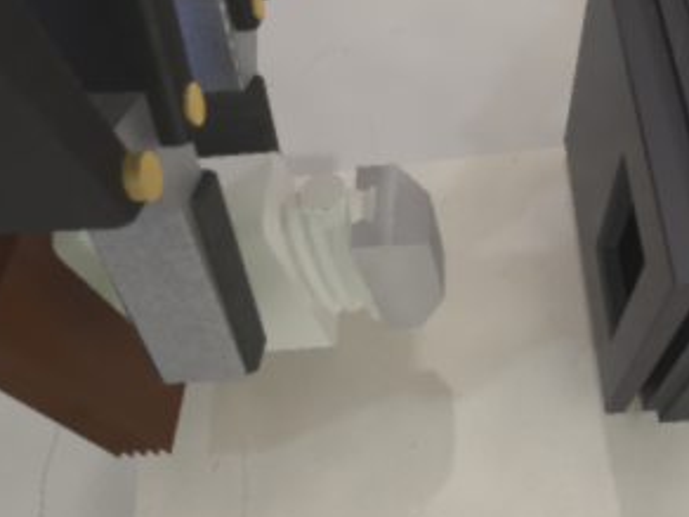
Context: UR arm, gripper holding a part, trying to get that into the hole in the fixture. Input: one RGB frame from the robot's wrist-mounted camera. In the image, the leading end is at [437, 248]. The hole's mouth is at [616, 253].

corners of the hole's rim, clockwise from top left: [623, 158], [643, 260], [610, 336], [596, 248]
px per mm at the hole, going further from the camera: 1.3
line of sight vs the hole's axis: 77°
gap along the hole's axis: 29.6 mm
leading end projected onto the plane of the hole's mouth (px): [620, 238]
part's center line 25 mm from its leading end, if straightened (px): [278, 256]
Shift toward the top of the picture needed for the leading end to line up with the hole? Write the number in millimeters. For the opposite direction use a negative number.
-2.4
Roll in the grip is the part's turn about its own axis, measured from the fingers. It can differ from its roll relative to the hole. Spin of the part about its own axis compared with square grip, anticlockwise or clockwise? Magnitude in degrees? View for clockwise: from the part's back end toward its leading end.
19° clockwise
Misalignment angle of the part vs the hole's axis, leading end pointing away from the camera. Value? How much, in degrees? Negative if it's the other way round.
-5
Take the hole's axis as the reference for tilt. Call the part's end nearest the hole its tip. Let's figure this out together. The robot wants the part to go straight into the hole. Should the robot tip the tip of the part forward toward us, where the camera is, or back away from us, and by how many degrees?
Back away from us, 5 degrees.
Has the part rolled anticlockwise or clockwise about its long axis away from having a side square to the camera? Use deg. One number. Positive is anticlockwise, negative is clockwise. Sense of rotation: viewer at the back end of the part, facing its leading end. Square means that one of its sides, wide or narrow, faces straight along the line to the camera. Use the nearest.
35
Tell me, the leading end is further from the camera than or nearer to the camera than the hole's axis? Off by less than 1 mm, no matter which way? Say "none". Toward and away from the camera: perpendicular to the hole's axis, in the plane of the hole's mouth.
nearer
